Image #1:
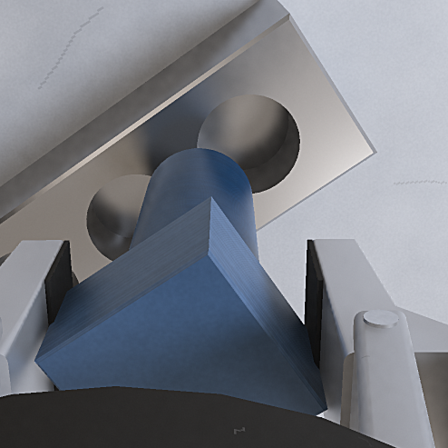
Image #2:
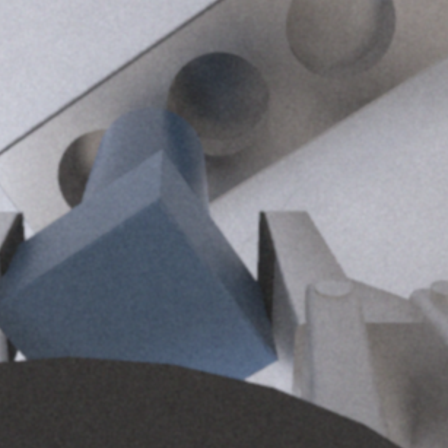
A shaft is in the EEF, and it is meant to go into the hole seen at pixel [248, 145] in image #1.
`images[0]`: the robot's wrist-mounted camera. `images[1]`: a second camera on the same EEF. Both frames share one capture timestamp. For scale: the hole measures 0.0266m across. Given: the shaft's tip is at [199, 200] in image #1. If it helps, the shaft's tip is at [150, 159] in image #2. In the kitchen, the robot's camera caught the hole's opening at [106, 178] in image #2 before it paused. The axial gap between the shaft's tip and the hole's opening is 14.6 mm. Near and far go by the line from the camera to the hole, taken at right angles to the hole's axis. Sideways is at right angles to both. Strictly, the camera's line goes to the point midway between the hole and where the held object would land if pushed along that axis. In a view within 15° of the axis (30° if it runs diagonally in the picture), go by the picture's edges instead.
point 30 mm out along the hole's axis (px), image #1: [264, 186]
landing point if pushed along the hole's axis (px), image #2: [157, 146]
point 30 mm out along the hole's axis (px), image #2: [84, 211]
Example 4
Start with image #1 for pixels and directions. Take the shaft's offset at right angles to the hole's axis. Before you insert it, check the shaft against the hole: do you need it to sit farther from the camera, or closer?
Closer
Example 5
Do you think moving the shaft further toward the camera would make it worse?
No
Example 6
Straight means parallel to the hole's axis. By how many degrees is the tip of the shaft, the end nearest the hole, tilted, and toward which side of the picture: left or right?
4° to the right
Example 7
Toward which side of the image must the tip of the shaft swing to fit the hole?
Left
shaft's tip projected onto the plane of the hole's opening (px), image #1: [195, 179]
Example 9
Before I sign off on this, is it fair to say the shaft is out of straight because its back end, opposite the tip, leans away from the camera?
No
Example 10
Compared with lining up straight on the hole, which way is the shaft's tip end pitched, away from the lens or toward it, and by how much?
Away from the lens, 5°
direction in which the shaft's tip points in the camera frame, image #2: [0.01, -0.37, 0.93]
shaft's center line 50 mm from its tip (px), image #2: [143, 237]
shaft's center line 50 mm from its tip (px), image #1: [191, 281]
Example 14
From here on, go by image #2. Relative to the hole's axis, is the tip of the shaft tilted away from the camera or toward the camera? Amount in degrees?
toward, 1°
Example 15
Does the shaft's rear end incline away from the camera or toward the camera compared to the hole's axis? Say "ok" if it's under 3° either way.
ok
